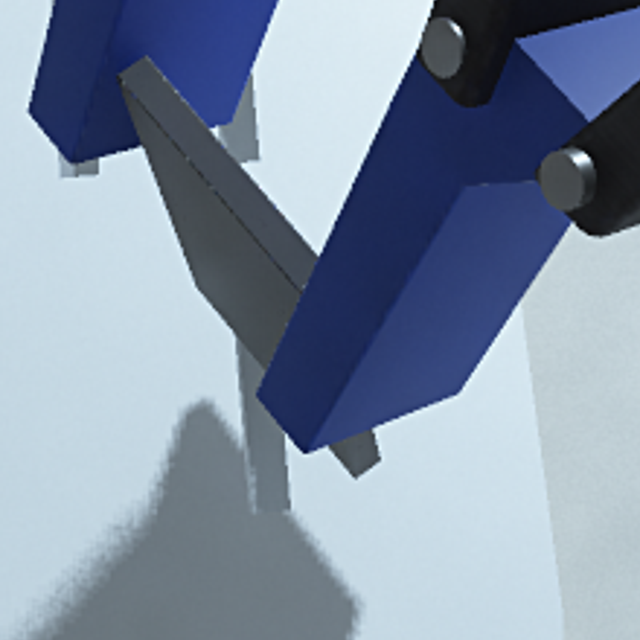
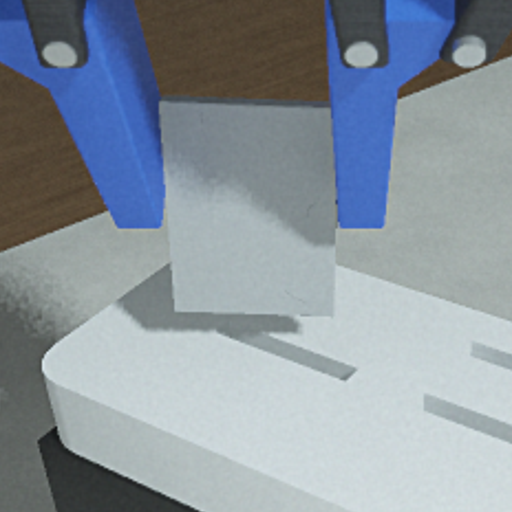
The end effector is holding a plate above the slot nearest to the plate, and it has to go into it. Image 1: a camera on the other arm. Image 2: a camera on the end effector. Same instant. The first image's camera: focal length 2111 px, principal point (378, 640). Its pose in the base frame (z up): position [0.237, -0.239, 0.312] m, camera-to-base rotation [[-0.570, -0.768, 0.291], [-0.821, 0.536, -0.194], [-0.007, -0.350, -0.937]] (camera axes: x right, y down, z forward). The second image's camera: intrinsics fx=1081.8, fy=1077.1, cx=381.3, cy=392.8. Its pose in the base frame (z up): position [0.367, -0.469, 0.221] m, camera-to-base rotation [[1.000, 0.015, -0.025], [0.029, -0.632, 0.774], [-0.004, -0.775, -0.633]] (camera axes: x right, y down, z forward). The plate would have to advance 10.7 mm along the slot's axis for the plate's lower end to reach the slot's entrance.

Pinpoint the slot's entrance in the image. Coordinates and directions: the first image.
(259, 387)

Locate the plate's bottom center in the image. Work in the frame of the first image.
(287, 373)

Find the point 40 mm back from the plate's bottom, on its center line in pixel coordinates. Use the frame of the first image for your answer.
(226, 185)

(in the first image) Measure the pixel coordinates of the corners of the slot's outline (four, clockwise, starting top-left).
(229, 270), (269, 266), (291, 510), (249, 514)

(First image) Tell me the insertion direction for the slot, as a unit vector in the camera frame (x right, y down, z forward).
[0.01, 0.35, 0.94]

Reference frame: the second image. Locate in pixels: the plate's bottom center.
(255, 310)

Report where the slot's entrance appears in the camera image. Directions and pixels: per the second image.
(285, 350)

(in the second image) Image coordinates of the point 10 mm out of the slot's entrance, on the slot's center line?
(282, 310)

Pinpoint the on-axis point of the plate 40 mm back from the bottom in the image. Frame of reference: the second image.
(249, 115)

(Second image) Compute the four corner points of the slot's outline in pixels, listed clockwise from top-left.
(214, 332), (228, 320), (358, 368), (345, 381)

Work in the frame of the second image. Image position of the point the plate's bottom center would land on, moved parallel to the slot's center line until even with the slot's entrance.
(259, 352)

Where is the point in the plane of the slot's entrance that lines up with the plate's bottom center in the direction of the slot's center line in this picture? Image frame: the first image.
(291, 415)

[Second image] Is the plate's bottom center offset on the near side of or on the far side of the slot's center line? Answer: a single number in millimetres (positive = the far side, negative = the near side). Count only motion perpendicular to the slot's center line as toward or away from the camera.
-0.2

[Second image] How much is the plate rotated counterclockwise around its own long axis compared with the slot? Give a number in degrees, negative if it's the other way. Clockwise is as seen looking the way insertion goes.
31

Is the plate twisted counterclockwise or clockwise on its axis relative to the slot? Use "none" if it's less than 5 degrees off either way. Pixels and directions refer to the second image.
Counterclockwise

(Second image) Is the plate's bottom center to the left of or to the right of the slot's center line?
Left

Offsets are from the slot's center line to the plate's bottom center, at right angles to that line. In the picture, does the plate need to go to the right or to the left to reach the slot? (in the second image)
It needs to go to the right.

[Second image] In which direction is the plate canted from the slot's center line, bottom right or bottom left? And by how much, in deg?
Left, 3 degrees

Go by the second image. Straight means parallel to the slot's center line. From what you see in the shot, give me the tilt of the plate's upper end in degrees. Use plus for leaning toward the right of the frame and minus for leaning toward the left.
3°

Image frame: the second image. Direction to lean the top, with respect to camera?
Toward the camera.
